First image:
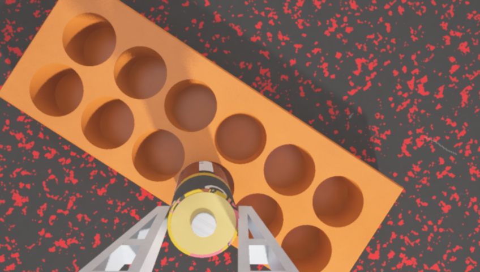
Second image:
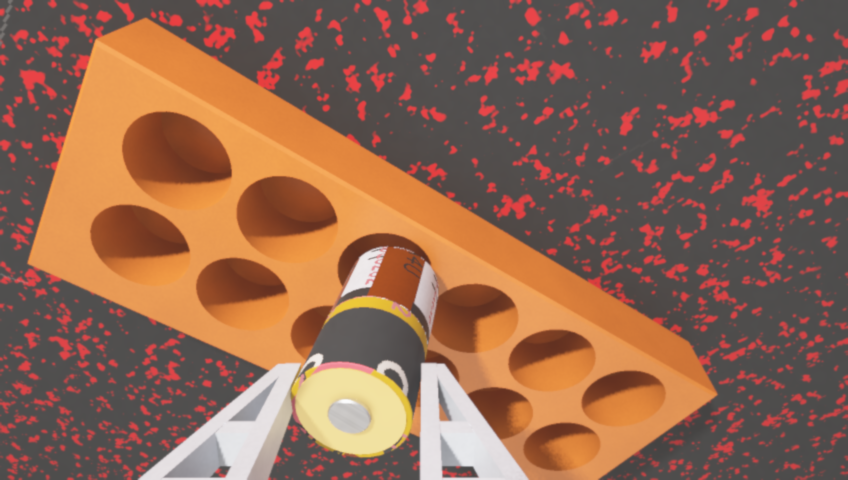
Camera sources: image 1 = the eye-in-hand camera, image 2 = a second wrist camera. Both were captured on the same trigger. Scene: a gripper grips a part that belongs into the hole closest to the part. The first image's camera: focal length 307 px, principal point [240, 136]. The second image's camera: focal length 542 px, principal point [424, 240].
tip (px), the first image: [202, 185]
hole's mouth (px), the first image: [208, 187]
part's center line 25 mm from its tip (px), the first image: [203, 201]
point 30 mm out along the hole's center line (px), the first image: [202, 200]
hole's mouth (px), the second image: [385, 273]
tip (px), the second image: [393, 286]
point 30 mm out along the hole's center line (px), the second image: [374, 346]
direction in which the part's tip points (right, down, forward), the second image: [0.13, -0.45, 0.88]
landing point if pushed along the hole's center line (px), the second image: [394, 278]
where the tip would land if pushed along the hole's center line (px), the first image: [203, 184]

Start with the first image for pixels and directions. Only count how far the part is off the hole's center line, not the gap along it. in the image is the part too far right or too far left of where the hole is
too far left

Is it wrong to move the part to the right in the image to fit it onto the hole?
No

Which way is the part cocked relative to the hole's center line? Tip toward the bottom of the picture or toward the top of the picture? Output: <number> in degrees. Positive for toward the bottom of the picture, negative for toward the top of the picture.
-6

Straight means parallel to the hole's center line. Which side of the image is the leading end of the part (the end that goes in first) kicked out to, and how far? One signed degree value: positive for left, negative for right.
6°

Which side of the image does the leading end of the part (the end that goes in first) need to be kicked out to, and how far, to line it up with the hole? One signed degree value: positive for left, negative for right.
-6°

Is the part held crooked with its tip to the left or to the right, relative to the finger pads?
left

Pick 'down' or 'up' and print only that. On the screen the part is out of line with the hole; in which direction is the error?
up

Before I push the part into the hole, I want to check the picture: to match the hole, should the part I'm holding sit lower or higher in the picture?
lower

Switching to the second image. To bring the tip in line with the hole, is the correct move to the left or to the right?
left

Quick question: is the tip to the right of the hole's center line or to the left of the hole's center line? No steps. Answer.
right
